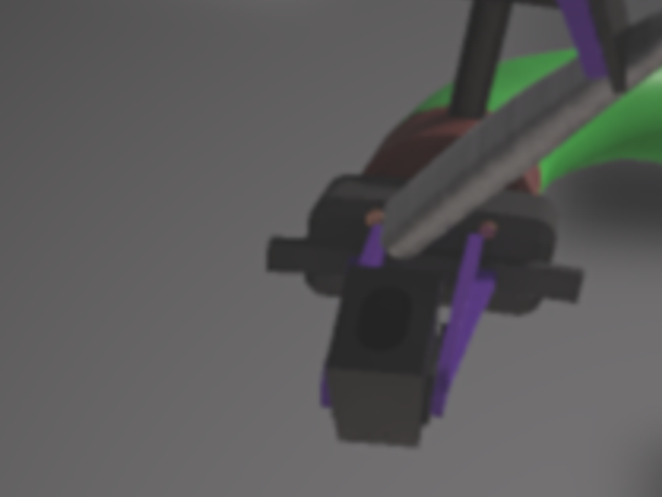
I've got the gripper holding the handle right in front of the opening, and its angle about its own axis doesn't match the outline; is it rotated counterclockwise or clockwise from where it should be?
It's rotated 7° counterclockwise from where it should be.
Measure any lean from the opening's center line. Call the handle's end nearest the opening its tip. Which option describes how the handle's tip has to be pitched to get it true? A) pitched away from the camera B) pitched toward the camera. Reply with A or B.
B
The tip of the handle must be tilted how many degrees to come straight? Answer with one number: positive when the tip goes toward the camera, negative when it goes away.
+7°
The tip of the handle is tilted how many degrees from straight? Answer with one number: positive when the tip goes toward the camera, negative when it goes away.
-7°
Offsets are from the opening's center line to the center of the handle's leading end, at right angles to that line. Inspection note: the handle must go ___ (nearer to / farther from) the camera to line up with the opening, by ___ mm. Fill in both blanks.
Nearer to, 7.1 mm
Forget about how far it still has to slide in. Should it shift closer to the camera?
Yes
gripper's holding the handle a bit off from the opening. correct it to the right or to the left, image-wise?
to the left
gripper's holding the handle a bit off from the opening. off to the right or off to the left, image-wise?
to the right
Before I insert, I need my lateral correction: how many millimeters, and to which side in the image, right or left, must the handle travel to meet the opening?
1.8 mm, left
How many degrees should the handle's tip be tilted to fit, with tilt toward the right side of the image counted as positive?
27°
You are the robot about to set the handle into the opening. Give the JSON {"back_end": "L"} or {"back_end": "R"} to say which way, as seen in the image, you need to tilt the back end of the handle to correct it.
{"back_end": "L"}
